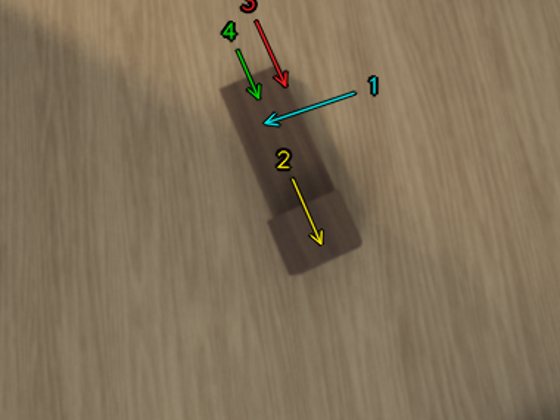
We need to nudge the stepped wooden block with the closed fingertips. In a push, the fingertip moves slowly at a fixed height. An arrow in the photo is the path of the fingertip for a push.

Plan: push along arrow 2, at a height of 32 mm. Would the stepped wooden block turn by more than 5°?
No
